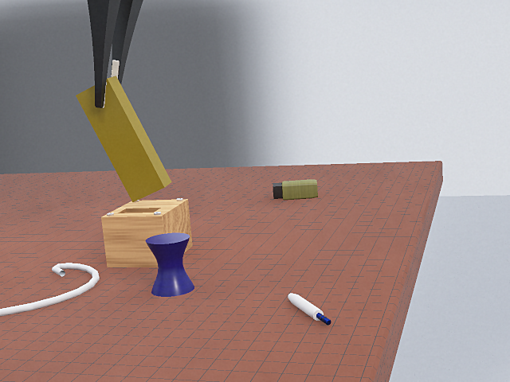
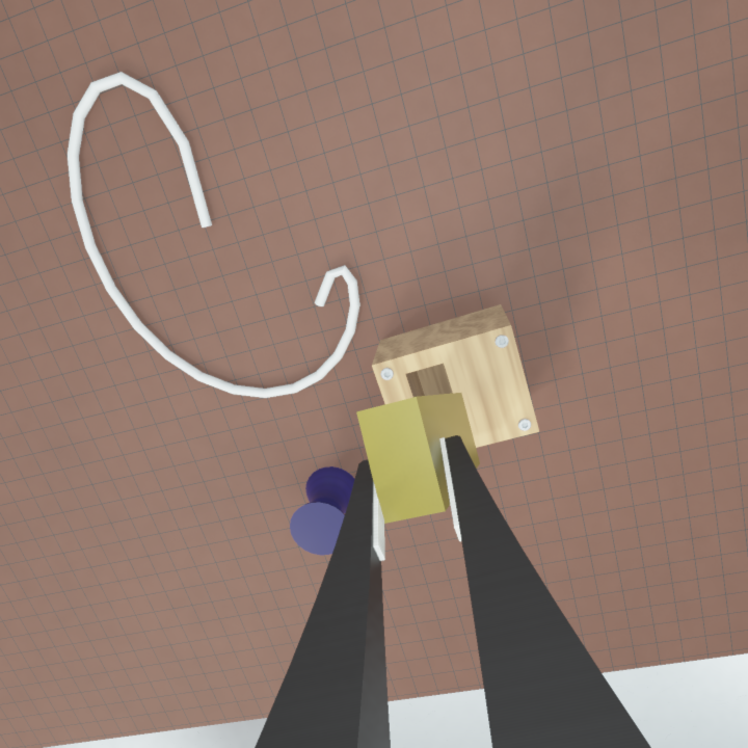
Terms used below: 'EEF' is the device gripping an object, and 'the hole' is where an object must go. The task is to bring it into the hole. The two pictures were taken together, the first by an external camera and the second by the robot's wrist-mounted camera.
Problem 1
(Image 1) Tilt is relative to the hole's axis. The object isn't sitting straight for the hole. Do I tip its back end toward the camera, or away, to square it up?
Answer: Toward
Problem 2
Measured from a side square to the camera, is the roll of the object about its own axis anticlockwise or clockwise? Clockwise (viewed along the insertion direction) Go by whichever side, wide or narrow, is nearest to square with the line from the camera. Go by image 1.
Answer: clockwise
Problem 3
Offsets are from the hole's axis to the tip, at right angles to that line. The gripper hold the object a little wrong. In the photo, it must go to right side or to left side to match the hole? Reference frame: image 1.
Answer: Left side
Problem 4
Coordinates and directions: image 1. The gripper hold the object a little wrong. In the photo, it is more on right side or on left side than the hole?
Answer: Right side
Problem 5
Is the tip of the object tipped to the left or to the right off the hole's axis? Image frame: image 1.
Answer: right
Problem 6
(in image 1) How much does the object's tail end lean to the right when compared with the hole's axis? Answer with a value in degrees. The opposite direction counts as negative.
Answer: -22
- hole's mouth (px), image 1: (139, 210)
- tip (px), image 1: (152, 192)
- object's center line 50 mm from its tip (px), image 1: (123, 137)
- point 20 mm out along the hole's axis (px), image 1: (137, 186)
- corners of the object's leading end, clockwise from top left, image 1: (132, 202), (140, 196), (171, 182), (164, 187)
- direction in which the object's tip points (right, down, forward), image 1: [0.45, 0.88, 0.15]
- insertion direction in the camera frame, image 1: [0.08, 0.98, 0.19]
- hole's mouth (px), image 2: (434, 400)
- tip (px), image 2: (451, 432)
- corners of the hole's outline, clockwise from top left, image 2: (405, 373), (443, 363), (463, 426), (425, 435)
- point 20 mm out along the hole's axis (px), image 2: (434, 418)
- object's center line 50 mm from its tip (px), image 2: (430, 443)
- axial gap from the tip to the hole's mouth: 14 mm
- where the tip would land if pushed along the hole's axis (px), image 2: (450, 419)
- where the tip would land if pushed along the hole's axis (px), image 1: (154, 208)
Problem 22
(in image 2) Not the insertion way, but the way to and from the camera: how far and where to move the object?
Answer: 9 mm closer to the camera
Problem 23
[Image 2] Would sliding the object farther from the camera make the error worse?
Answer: Yes
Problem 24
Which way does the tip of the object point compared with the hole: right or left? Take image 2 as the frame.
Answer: Right
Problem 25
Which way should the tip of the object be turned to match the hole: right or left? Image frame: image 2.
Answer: Left
